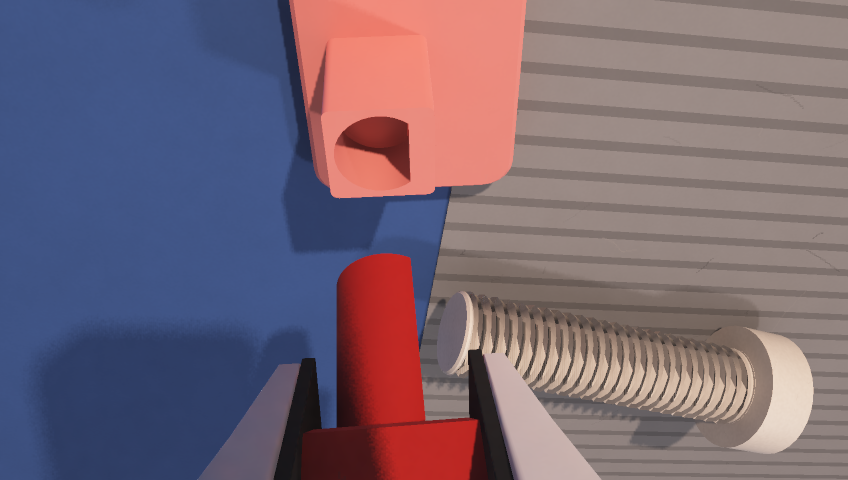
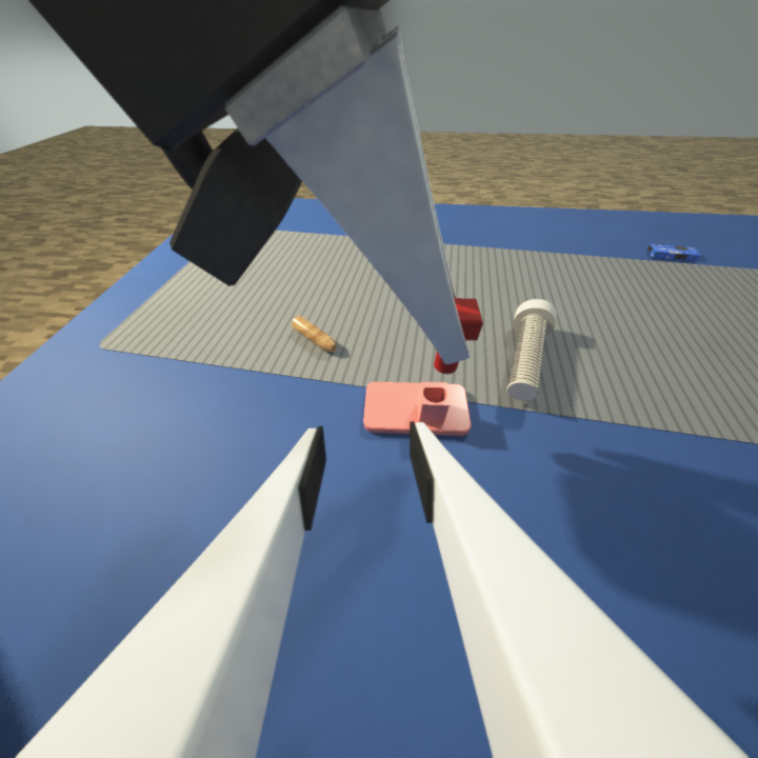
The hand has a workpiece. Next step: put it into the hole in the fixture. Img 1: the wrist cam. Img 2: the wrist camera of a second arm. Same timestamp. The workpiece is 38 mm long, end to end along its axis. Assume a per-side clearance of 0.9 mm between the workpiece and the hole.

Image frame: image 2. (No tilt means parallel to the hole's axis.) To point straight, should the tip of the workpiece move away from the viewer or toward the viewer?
away
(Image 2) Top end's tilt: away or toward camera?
away
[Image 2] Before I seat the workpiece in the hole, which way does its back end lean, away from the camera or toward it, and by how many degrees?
Away from the camera, by 2 degrees.
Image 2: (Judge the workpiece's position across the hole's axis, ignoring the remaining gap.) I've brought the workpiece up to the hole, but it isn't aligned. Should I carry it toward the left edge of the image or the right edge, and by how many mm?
The left edge, 2 mm
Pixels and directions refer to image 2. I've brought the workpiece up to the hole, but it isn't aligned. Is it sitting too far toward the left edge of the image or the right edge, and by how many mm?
The right edge, 2 mm
